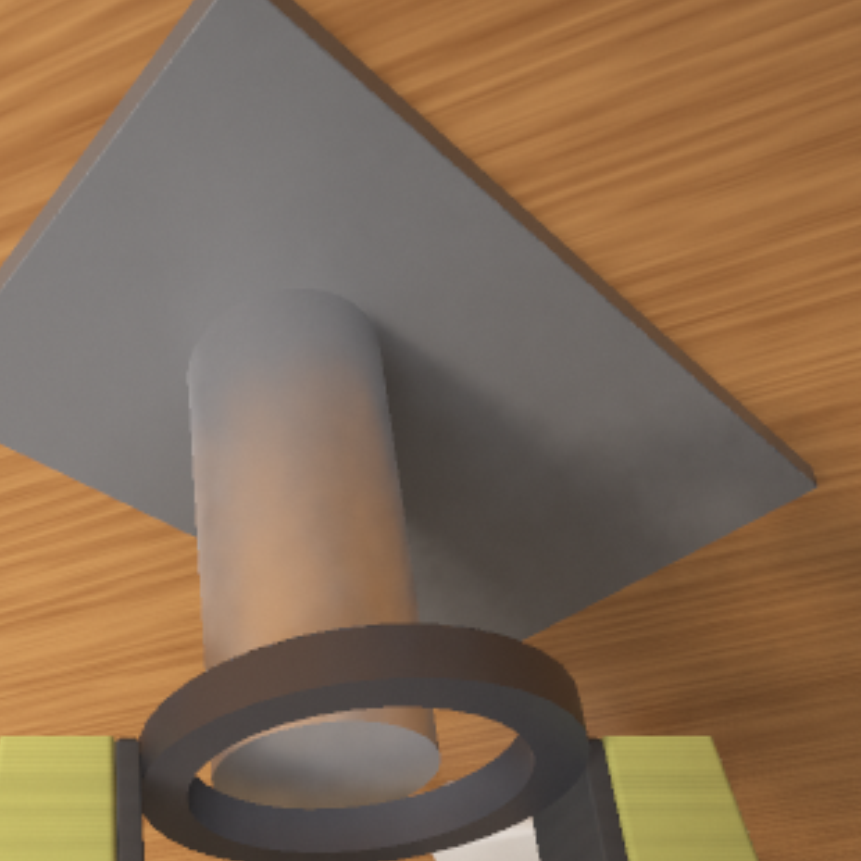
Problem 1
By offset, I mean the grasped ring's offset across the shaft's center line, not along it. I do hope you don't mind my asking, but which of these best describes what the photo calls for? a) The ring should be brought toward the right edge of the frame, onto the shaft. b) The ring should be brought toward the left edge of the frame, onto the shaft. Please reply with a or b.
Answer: b
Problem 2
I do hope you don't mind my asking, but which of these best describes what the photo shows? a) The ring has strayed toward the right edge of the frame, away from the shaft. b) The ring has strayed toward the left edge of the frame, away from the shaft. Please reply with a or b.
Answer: a
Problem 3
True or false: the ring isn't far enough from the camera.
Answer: True
